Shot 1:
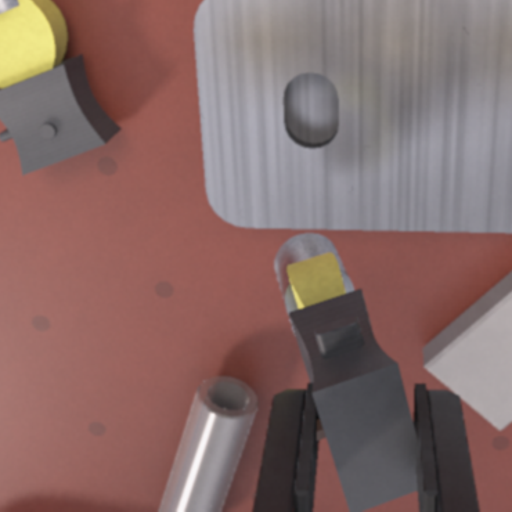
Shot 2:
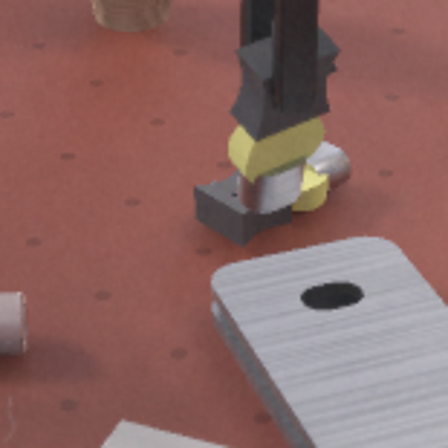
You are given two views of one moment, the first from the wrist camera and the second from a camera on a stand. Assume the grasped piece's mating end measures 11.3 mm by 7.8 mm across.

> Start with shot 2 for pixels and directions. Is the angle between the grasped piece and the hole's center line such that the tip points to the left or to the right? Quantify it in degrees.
left, 5.5°

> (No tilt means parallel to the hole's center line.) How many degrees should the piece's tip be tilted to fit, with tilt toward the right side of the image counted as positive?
5.5°

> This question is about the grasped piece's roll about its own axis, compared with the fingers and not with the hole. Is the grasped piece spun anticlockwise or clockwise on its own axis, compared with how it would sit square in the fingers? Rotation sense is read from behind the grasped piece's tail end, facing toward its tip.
anticlockwise

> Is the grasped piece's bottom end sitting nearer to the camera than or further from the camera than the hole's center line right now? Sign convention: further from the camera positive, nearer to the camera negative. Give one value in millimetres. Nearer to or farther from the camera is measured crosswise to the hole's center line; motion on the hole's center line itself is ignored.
-7.0

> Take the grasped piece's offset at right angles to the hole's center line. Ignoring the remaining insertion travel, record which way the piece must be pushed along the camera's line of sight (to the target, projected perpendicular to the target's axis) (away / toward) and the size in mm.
Away, 7.0 mm

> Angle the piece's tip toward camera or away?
toward

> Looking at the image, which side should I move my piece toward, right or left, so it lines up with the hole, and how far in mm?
Right, 11.1 mm

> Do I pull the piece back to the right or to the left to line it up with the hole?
right

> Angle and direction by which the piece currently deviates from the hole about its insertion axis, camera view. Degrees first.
13.0° counterclockwise

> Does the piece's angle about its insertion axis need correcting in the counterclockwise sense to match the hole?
No.

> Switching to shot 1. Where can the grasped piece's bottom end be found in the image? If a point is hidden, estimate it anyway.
[309, 272]

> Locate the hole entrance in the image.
[311, 111]

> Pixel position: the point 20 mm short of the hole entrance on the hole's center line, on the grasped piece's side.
[294, 157]

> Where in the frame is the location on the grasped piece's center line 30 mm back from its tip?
[369, 432]

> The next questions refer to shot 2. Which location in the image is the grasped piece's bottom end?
[269, 193]

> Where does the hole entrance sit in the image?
[332, 295]

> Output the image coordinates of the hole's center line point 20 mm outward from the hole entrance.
[335, 199]

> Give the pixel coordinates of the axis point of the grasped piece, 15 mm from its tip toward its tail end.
[278, 127]

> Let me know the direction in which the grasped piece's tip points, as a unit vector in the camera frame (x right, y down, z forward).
[-0.09, 0.58, 0.81]

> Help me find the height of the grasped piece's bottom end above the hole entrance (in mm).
25.2 mm

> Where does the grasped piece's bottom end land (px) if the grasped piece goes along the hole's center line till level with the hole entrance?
[269, 317]

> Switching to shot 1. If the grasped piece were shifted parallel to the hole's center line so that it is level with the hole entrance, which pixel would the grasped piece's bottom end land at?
[327, 193]

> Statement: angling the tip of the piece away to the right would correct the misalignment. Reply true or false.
true

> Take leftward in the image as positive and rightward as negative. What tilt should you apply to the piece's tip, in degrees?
-15.9°
